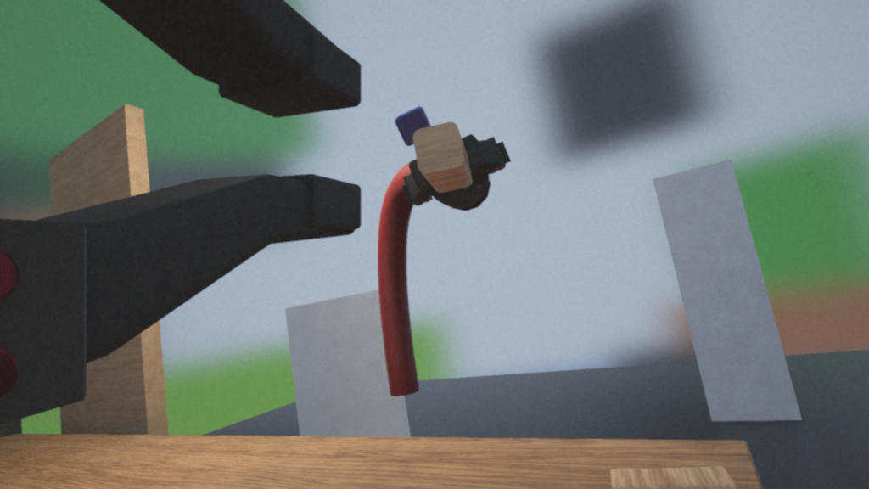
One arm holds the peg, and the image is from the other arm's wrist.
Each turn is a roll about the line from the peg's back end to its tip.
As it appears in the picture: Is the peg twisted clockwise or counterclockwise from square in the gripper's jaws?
clockwise
